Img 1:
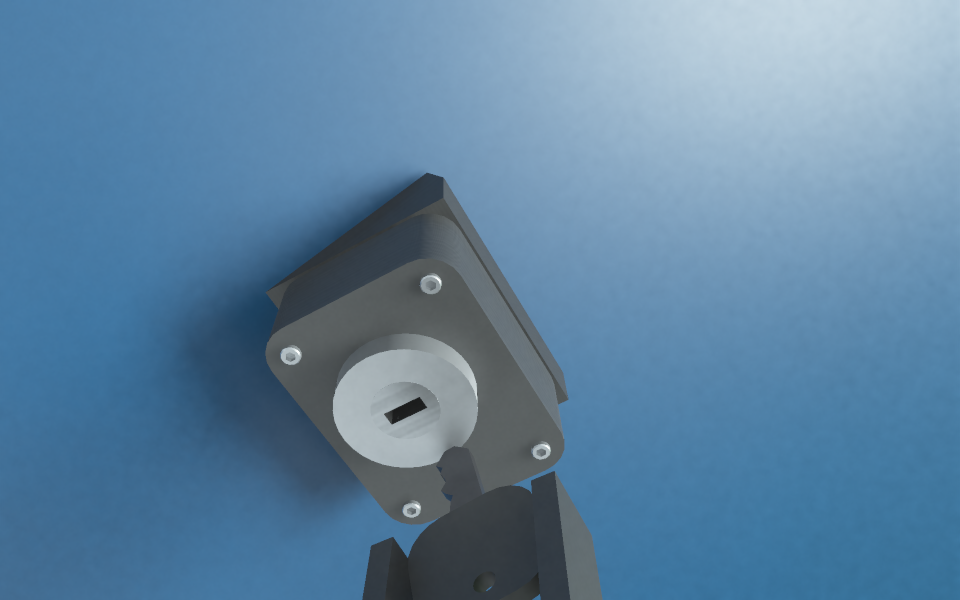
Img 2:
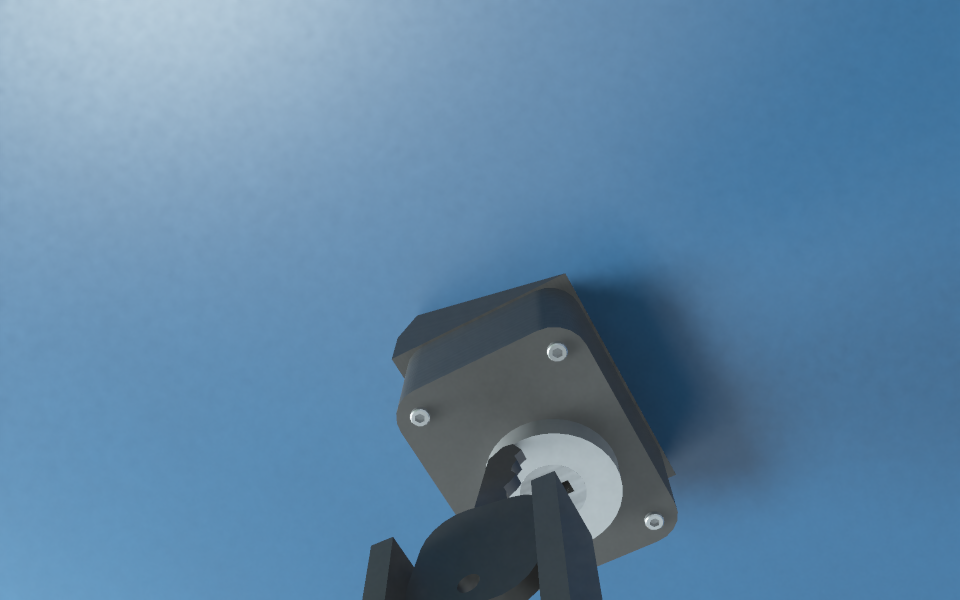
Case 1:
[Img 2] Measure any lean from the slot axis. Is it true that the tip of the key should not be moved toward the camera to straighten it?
Yes
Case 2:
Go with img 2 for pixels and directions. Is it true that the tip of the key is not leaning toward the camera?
No
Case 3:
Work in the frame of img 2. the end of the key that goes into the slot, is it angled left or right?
right
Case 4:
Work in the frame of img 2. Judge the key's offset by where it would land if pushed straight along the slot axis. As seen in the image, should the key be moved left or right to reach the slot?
Right
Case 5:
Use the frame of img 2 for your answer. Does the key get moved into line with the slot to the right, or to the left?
right
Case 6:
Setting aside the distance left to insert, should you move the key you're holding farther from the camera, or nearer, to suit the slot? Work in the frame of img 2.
Farther
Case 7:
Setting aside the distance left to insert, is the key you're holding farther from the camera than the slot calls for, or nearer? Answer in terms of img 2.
Nearer
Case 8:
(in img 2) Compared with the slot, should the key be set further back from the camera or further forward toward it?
Further back
